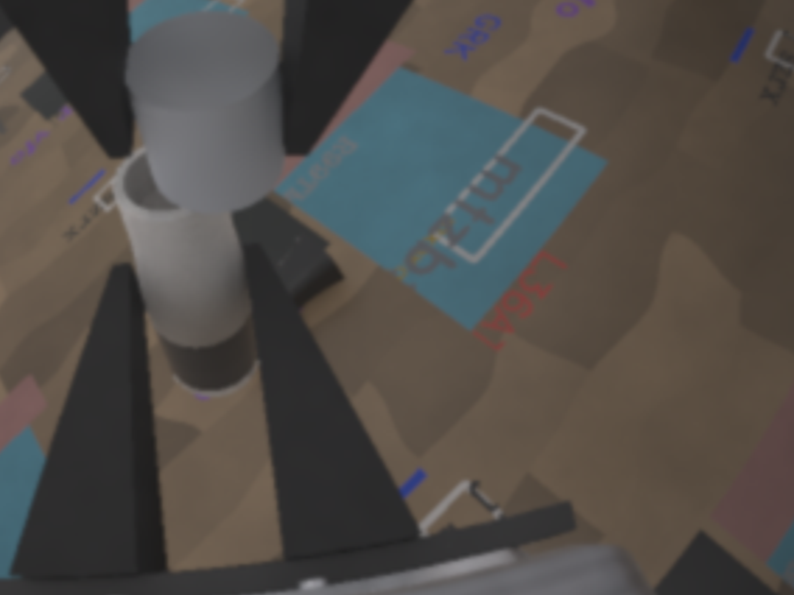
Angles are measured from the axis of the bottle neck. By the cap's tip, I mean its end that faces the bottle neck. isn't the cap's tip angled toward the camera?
no
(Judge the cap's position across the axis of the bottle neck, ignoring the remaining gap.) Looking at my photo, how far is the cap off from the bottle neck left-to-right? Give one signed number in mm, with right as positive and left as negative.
+10.2 mm
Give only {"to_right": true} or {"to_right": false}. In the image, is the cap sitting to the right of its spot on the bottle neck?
{"to_right": true}
